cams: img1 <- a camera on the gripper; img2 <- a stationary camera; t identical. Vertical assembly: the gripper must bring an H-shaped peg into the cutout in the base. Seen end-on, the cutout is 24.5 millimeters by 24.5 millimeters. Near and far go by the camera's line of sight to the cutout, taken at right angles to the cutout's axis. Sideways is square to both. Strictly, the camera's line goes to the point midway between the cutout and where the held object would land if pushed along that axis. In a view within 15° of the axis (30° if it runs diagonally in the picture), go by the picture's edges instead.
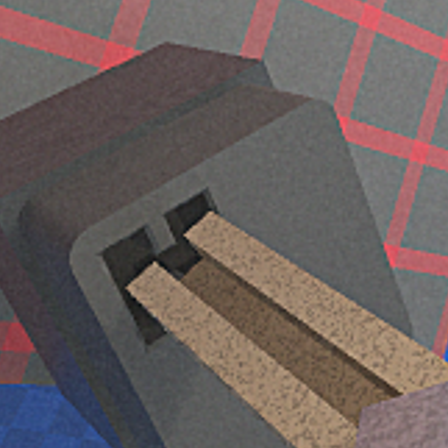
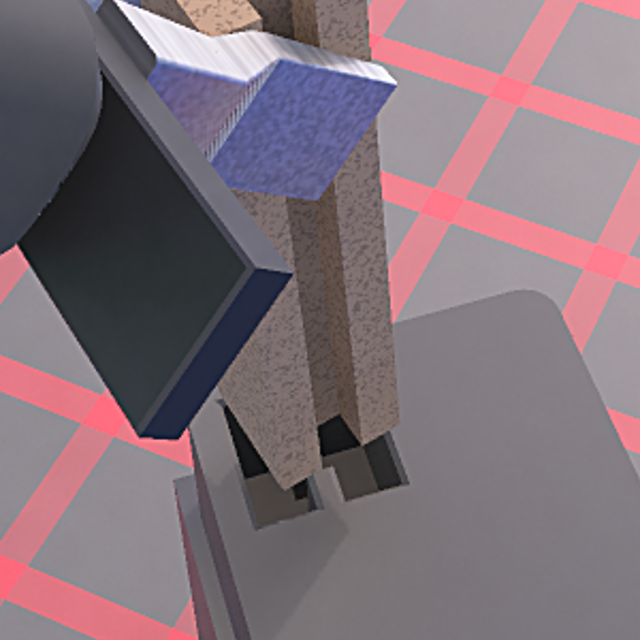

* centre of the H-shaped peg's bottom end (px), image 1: (199, 282)
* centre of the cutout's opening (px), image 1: (178, 269)
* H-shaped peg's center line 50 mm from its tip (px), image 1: (328, 385)
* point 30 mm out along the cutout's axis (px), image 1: (246, 311)
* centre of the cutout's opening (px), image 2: (310, 441)
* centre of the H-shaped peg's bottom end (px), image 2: (308, 408)
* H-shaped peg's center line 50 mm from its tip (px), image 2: (283, 226)
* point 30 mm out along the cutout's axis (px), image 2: (302, 333)
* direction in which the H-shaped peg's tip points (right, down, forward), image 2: [0.01, 0.68, 0.73]
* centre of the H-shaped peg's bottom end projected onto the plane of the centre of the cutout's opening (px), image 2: (311, 441)
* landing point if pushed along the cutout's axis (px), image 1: (178, 269)
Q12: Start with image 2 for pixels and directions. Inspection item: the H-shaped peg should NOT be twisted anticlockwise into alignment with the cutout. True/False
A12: True
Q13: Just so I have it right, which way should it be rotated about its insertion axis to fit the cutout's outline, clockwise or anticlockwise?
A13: Clockwise
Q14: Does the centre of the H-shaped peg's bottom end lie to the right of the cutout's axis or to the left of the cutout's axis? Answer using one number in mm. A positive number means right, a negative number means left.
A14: 0.1
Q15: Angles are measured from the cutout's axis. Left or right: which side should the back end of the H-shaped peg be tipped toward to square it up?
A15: Right
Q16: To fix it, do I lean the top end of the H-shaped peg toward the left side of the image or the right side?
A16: Right side
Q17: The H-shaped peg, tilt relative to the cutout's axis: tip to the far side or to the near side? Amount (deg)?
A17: far side, 3°
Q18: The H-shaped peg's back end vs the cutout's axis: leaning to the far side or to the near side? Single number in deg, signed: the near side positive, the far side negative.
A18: 3
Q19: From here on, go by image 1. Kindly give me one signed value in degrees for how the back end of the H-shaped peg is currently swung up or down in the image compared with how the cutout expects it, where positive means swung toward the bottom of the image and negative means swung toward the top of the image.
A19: +4°
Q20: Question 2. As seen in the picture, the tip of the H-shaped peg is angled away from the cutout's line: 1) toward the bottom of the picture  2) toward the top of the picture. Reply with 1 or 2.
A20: 2
